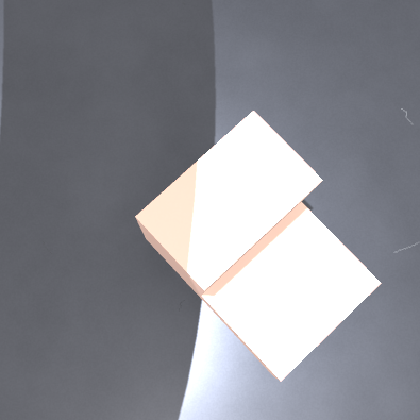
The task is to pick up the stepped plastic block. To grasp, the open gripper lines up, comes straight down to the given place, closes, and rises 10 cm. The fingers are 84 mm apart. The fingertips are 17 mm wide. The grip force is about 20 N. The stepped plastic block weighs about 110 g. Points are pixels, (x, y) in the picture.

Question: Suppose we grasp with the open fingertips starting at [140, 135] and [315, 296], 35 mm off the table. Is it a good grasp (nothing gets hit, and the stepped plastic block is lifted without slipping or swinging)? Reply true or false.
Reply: true
